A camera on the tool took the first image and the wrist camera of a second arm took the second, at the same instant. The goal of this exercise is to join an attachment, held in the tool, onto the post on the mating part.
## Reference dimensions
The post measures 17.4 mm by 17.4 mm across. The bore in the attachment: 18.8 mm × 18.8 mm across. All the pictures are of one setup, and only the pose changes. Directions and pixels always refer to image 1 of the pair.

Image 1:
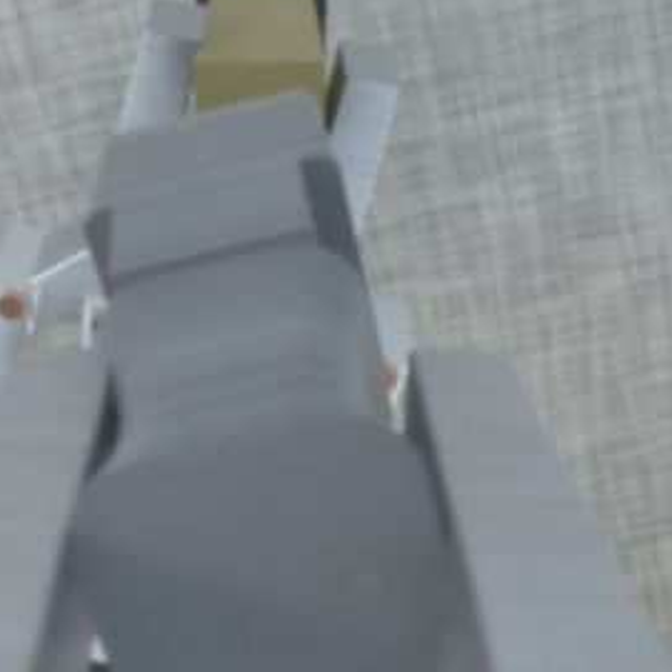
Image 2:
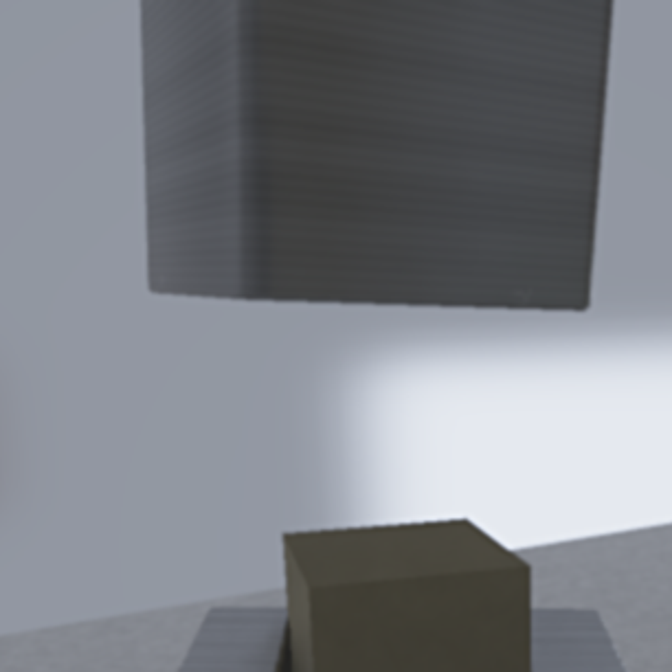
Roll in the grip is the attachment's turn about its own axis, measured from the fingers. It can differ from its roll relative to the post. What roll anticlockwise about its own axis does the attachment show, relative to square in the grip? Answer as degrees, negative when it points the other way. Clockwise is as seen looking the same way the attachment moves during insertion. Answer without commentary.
13.8
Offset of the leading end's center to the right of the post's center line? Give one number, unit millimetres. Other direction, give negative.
-3.2
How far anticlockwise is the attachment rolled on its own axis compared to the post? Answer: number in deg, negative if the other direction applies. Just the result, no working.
13.8
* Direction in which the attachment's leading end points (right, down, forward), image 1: [-0.06, -0.39, 0.92]

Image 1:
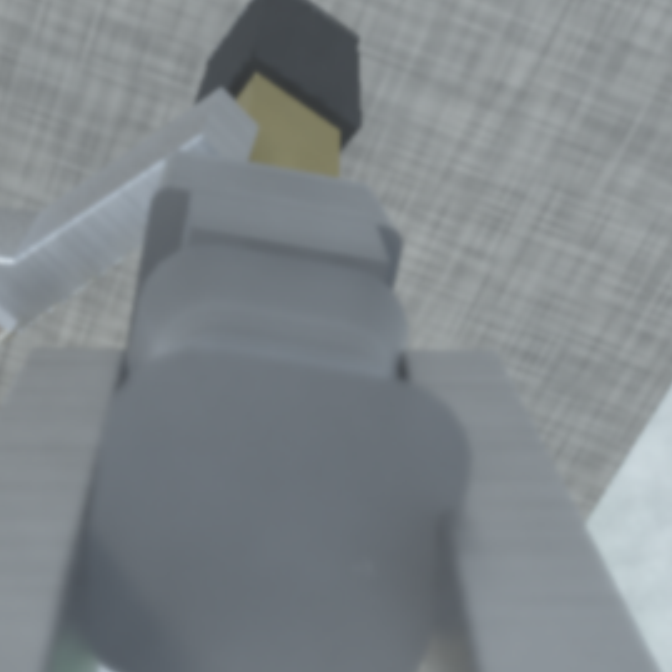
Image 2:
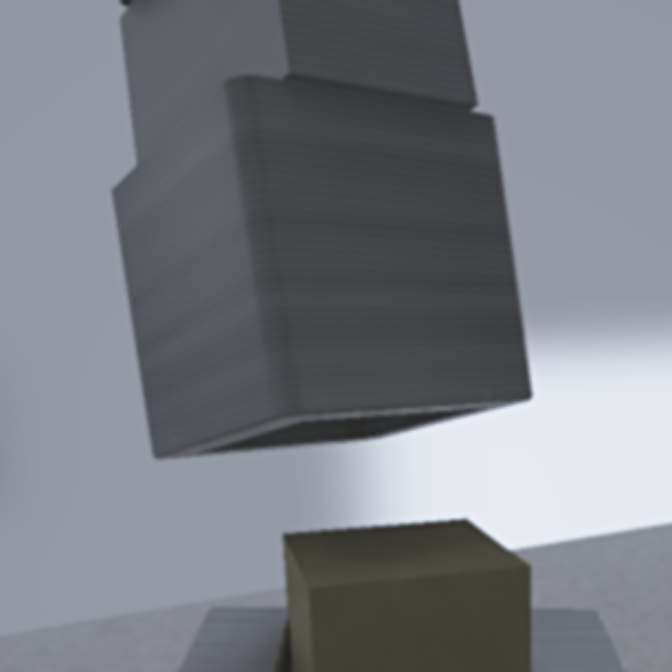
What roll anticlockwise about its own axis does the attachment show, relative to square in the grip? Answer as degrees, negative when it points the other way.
-10.6
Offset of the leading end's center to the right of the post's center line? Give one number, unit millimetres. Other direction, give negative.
0.5
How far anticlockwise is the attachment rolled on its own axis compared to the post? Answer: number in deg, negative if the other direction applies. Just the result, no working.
24.6
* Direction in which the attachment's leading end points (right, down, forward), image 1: [-0.03, -0.23, 0.97]

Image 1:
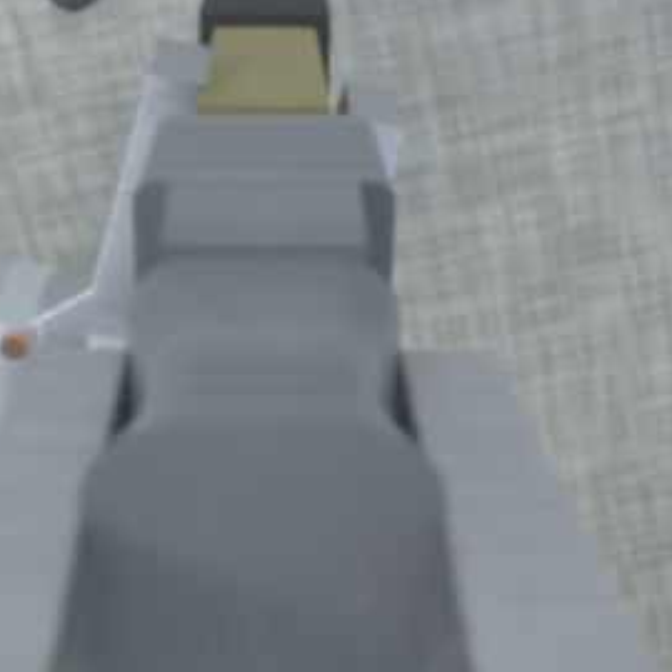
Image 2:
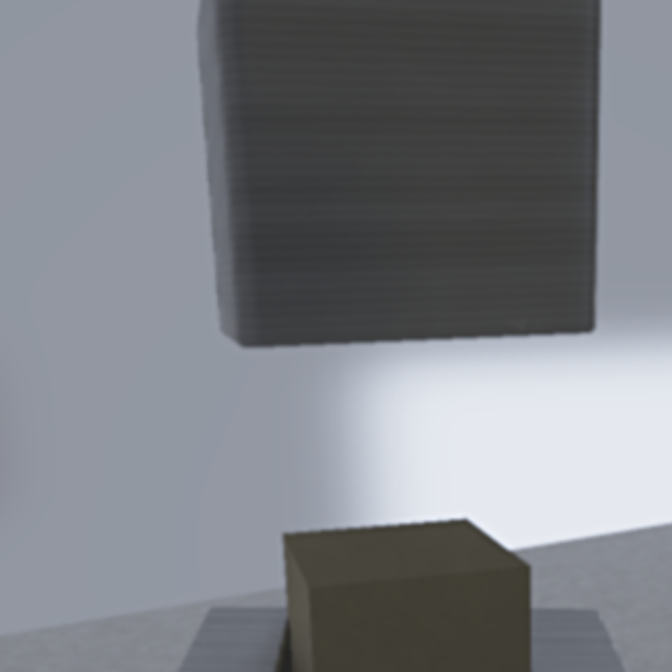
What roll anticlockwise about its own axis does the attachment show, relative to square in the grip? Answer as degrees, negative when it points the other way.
0.0
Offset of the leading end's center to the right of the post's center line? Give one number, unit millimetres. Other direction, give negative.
0.0
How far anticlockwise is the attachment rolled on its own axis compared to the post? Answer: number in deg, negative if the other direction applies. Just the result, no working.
0.0
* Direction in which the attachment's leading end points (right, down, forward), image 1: [0.00, -0.37, 0.93]

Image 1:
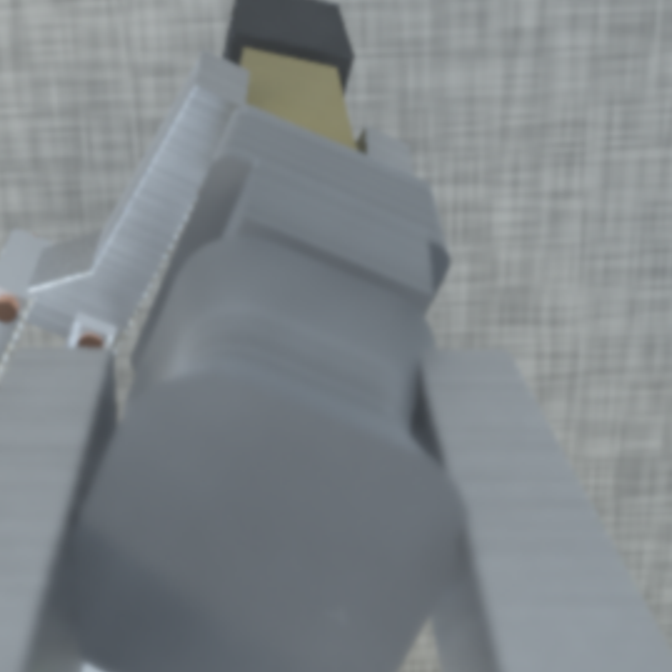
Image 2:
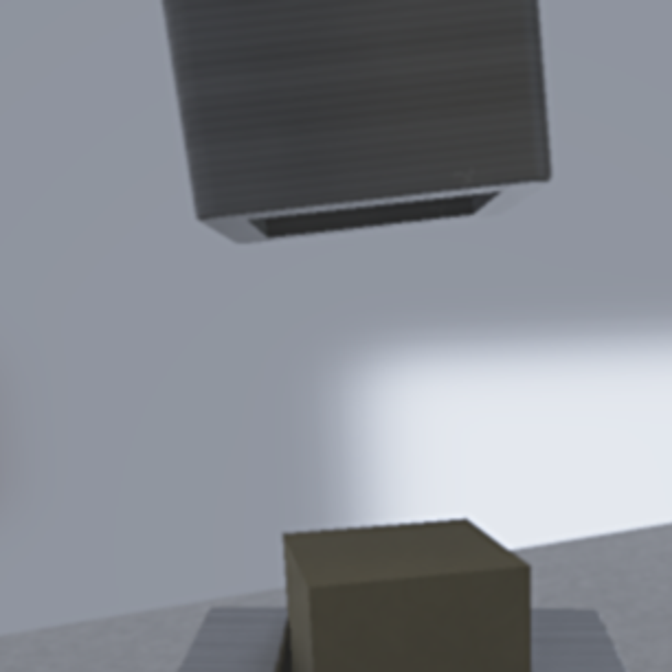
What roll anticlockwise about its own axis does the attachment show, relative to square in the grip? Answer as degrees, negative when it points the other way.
-22.6
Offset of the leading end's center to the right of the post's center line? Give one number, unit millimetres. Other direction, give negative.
1.3
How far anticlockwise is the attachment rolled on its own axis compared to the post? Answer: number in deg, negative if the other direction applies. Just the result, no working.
-10.2
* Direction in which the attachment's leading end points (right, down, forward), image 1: [0.07, -0.32, 0.95]
